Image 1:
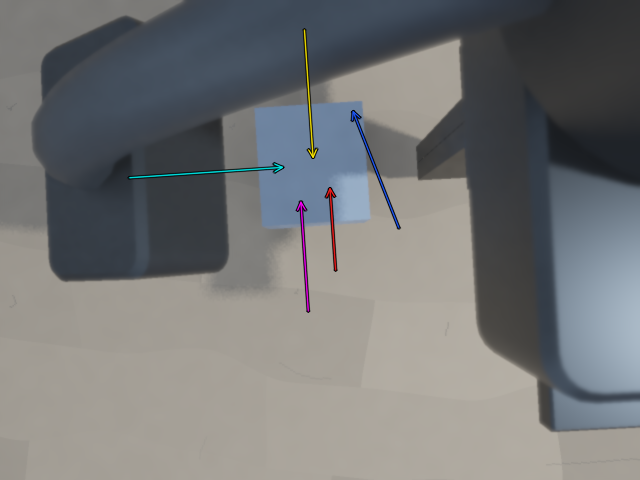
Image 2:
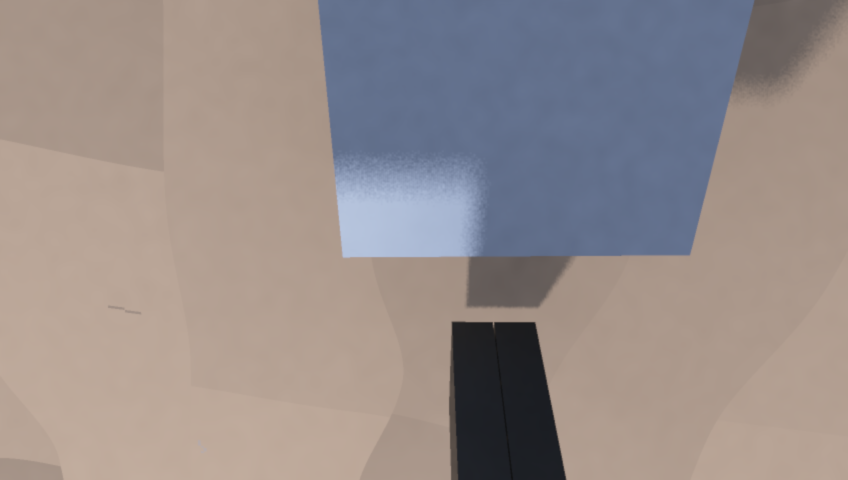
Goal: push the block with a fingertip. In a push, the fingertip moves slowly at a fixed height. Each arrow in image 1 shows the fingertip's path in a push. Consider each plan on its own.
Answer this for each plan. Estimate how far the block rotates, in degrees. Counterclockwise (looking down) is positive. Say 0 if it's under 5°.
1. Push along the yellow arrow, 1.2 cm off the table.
0
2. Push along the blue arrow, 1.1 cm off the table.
12
